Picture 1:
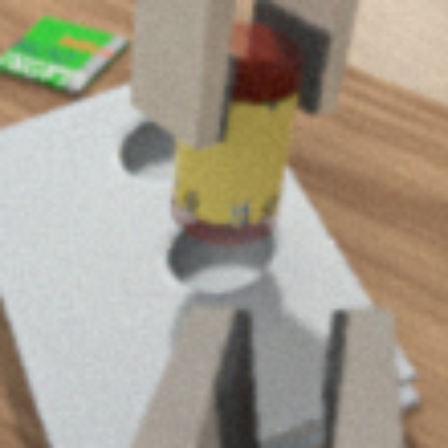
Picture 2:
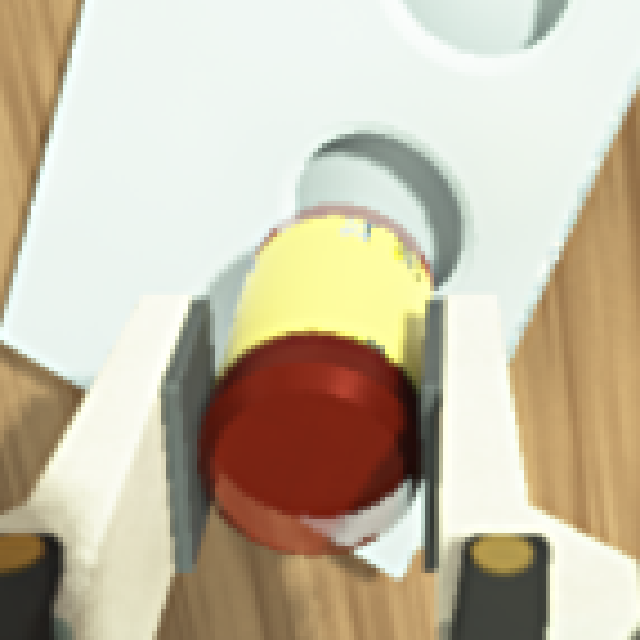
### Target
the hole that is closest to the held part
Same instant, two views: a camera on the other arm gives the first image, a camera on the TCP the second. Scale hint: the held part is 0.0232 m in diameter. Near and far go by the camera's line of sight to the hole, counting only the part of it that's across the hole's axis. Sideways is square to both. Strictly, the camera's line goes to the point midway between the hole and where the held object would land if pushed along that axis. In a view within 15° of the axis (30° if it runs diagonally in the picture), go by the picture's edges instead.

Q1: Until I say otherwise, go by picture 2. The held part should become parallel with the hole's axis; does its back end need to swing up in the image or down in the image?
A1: Up

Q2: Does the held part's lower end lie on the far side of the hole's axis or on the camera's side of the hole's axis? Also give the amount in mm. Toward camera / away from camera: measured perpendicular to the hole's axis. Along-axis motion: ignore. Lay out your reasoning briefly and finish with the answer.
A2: Picture 2: leading end at (341, 279), hole at (374, 222)
Picture 1: leading end at (222, 221), hole at (220, 248)
Let g be the gap along the axis, d the offset away from picture 2's camera, and s the offset downward in picture 2
s ≈ 2.5 mm
In picture 2 it looks 8.1 mm out along the axis: 0.57 g + 0.82 d - 0.01 s = 8.1
In picture 1 it looks 5.4 mm out along the axis: 0.7 g - 0.7 d - 0.14 s = 5.4
Solving: g = 10.7 mm, d = 2.5 mm
Answer: 2.5 mm to the far side

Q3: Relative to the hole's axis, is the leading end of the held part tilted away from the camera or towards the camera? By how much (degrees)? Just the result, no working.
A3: 15 deg away

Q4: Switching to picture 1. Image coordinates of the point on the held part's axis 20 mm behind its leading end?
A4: (233, 139)

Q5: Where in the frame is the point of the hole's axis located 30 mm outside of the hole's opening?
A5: (195, 148)

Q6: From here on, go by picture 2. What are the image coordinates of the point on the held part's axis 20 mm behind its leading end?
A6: (327, 359)

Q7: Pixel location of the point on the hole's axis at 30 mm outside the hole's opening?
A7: (265, 324)

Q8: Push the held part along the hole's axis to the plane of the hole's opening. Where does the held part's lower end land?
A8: (376, 246)

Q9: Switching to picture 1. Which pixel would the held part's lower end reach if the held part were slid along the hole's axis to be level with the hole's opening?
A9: (231, 255)

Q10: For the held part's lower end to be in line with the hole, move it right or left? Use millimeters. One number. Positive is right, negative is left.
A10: -1.9

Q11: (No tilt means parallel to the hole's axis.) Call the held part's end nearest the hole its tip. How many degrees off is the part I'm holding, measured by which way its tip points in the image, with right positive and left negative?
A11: -18°

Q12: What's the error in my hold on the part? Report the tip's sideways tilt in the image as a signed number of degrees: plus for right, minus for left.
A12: -18°
